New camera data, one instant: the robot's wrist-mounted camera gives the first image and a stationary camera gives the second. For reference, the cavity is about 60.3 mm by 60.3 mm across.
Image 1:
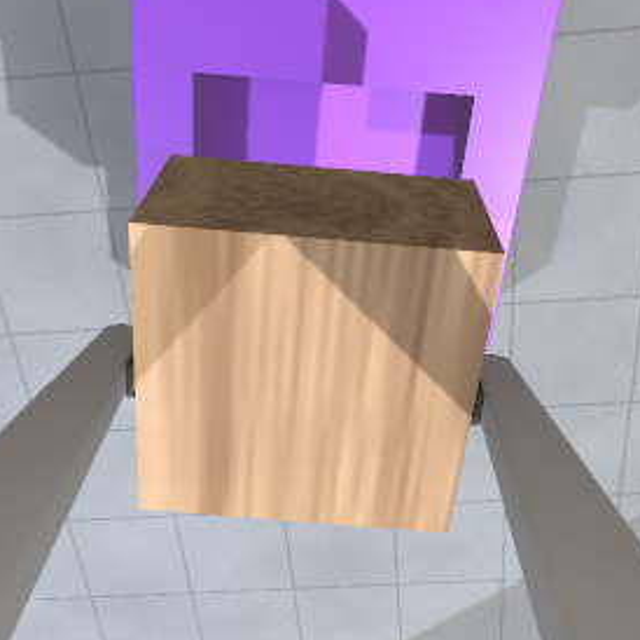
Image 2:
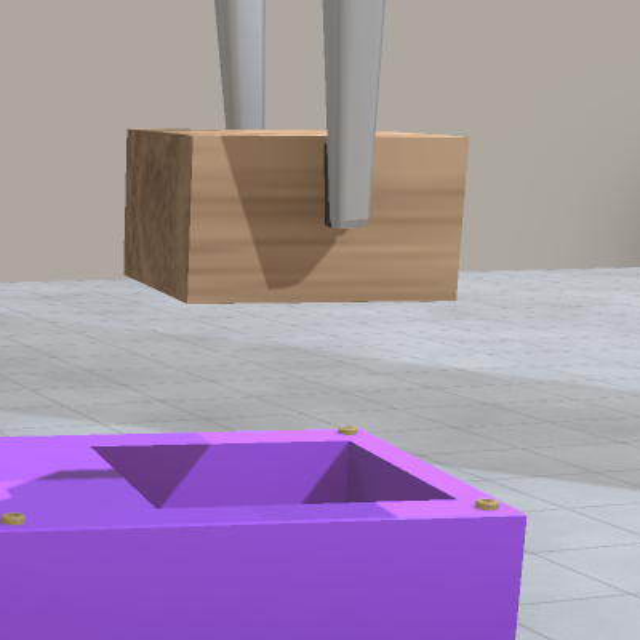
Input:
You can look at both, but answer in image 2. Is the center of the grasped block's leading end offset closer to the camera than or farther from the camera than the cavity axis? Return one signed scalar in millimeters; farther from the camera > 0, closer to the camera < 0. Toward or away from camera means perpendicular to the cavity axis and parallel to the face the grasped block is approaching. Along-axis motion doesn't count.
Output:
-0.7
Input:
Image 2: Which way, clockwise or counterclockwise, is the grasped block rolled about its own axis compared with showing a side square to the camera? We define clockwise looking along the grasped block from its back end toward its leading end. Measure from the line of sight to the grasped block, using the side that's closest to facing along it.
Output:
counterclockwise
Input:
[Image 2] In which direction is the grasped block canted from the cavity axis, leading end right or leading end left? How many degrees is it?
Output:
0.1° right
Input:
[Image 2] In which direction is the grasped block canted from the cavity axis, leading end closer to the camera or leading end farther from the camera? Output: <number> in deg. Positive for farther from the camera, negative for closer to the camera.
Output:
0.4
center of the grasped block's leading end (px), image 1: (311, 300)
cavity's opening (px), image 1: (322, 215)
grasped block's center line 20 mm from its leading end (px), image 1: (307, 358)
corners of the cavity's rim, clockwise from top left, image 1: (192, 72), (475, 95), (434, 337), (191, 318)
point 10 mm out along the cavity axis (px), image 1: (322, 233)
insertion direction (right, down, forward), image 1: [0.02, -0.46, 0.89]
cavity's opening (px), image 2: (261, 471)
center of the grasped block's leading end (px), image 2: (280, 287)
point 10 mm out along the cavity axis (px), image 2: (264, 423)
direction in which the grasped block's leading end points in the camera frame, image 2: [-0.01, 0.96, 0.28]
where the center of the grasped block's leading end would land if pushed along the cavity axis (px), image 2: (270, 472)
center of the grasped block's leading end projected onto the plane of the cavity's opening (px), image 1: (316, 221)
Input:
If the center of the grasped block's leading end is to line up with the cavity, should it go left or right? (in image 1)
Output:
right
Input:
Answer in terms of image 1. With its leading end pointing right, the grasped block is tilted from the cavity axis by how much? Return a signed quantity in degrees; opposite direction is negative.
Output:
0.3
